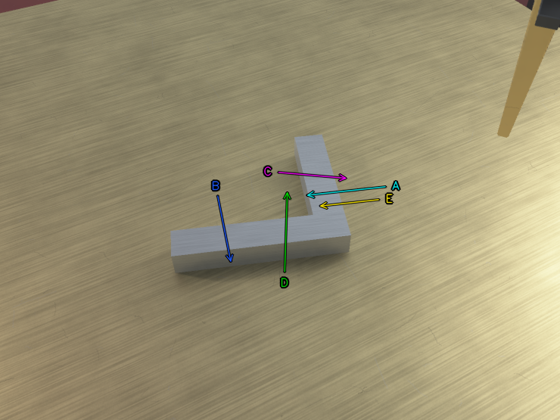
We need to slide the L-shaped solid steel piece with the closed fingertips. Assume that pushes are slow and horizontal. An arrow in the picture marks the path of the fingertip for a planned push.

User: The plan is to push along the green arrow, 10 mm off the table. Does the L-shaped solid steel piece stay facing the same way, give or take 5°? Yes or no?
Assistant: Yes
